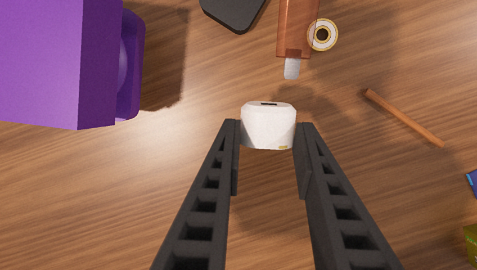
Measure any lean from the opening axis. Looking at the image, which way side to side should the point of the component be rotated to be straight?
Right
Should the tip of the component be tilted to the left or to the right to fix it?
The tip should be tilted to the right.
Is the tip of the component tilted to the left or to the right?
The tip is tilted to the left.
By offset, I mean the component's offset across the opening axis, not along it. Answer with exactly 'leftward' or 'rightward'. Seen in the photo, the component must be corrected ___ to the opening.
leftward
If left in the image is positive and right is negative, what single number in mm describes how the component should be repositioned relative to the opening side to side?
+7.3 mm
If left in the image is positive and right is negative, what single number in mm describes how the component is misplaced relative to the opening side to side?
-7.3 mm
